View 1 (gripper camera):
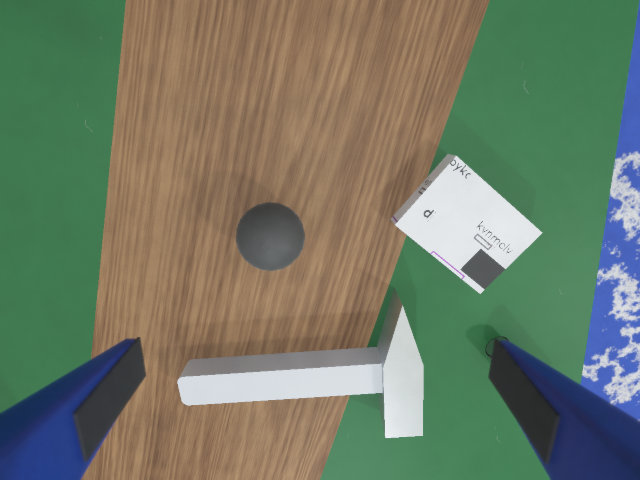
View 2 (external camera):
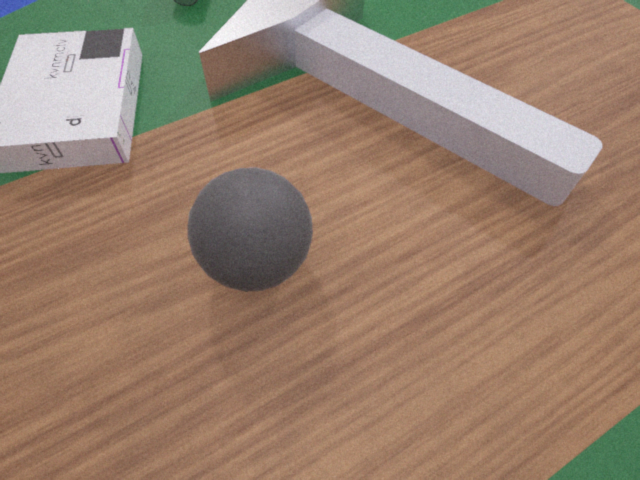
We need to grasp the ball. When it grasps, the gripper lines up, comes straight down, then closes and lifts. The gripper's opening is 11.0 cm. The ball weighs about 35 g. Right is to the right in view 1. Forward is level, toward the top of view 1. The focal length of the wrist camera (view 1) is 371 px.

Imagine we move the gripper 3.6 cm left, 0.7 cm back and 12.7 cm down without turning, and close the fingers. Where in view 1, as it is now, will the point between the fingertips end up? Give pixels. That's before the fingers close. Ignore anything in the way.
[262, 248]

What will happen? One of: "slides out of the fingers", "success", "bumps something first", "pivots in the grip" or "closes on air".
slides out of the fingers

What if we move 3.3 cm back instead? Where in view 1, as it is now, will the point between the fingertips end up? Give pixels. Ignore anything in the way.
[317, 438]

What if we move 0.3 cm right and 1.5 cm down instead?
[327, 331]

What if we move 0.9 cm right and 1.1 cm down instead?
[342, 337]
